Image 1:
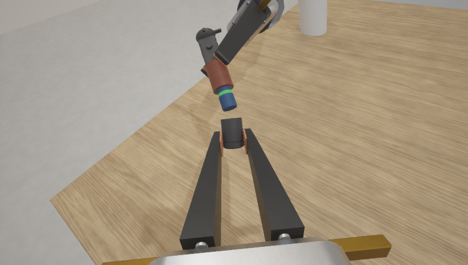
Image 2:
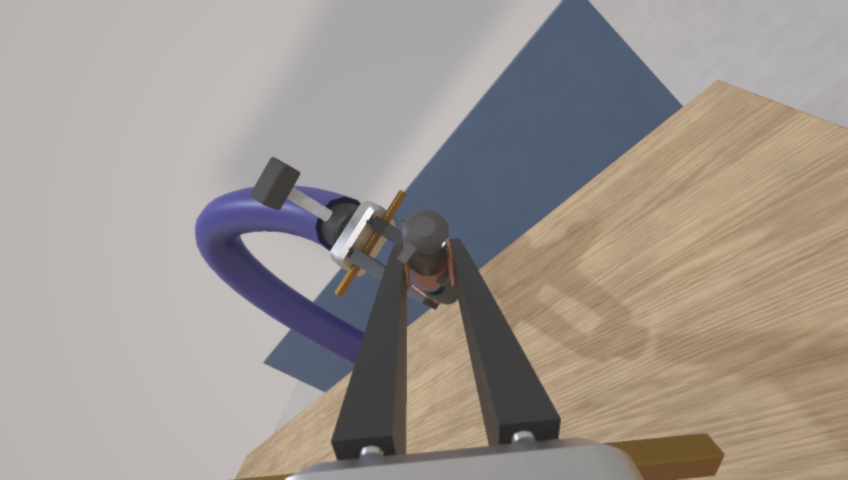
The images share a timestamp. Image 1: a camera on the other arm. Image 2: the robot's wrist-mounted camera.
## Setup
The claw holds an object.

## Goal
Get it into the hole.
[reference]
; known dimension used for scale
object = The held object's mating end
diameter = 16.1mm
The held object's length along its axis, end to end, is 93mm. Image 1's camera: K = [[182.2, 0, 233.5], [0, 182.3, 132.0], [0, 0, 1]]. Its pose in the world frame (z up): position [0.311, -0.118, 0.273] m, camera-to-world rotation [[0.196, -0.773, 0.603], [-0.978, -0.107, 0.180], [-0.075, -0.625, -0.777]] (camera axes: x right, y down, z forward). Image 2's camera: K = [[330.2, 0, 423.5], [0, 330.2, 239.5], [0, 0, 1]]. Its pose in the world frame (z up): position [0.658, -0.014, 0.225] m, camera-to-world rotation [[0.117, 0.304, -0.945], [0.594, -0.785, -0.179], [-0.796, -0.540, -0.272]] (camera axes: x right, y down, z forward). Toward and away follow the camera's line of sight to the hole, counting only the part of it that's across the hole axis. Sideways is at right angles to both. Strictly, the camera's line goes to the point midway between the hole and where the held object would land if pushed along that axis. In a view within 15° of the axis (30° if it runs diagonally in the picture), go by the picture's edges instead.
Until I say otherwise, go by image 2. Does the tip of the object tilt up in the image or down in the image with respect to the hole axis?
down

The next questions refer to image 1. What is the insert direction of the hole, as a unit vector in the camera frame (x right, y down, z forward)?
[0.09, 0.99, 0.10]

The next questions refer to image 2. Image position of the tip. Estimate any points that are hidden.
(430, 281)

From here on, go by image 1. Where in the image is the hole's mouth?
(231, 118)

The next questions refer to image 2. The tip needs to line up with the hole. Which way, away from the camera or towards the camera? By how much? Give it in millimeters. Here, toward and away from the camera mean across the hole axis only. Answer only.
0 mm

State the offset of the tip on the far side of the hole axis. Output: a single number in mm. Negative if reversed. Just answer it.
0

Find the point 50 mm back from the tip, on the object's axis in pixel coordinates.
(427, 257)

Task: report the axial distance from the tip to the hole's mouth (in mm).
11 mm

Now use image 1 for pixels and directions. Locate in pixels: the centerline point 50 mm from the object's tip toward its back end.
(215, 66)

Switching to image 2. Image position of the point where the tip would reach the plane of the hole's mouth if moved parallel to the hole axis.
(435, 283)

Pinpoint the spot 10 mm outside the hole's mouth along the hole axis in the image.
(430, 281)

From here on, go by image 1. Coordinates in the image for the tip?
(230, 108)

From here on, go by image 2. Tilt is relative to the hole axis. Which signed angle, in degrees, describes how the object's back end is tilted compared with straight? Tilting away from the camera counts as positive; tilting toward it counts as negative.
-15°

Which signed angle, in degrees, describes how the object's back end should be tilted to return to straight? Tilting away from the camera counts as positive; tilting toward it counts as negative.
+15°

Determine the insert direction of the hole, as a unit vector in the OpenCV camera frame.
[0.38, 0.32, 0.87]

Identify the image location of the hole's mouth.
(435, 283)

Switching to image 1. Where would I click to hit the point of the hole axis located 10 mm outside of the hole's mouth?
(230, 109)

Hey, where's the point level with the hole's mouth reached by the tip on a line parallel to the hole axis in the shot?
(231, 118)
